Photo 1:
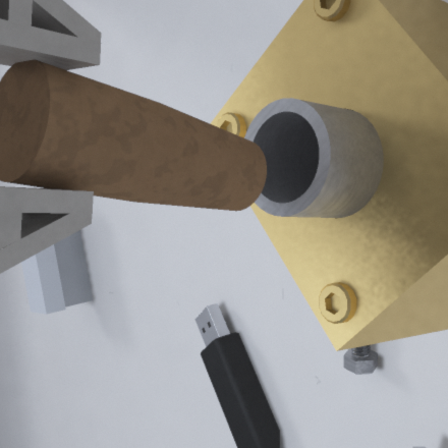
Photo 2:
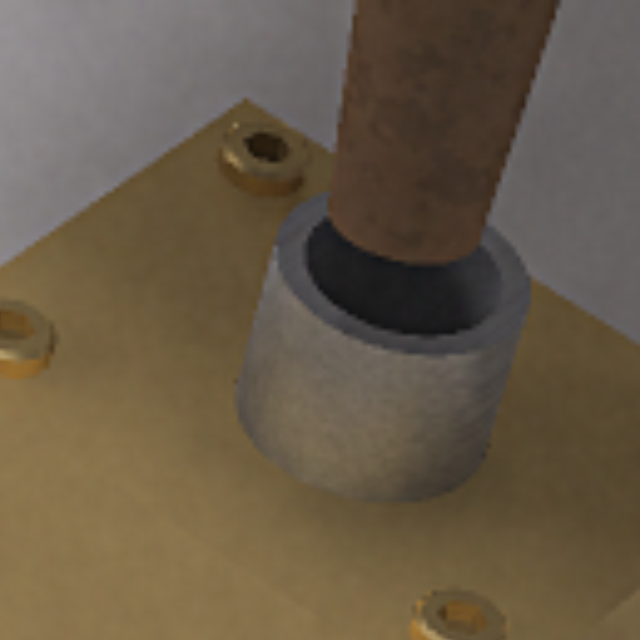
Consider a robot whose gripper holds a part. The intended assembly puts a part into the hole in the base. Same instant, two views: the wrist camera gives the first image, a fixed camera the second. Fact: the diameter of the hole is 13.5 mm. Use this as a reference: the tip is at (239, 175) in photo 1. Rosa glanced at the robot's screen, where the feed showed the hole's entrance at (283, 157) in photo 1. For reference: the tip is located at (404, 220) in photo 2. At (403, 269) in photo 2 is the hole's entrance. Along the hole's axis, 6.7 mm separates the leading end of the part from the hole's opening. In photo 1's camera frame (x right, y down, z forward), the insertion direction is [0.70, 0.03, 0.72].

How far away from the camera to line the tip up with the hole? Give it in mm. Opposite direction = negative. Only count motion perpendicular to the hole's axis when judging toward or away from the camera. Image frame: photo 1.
-1.9

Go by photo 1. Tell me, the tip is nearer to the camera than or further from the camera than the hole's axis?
Further
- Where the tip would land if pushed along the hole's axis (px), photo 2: (382, 298)

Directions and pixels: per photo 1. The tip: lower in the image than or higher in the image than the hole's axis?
Lower

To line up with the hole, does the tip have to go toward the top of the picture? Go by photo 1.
Yes
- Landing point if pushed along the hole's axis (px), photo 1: (271, 177)

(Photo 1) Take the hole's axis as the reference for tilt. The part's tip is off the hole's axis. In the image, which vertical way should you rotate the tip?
Up

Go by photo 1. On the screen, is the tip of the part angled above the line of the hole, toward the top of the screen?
No
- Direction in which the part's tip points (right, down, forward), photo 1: [0.69, 0.14, 0.71]
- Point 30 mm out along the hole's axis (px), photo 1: (114, 138)
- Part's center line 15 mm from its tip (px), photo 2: (450, 25)

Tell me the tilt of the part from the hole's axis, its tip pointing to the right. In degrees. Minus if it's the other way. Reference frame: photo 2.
2

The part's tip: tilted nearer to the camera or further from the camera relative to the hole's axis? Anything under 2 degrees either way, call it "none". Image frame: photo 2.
Nearer

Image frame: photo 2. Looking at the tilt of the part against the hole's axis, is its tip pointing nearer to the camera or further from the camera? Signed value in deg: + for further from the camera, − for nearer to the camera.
-6
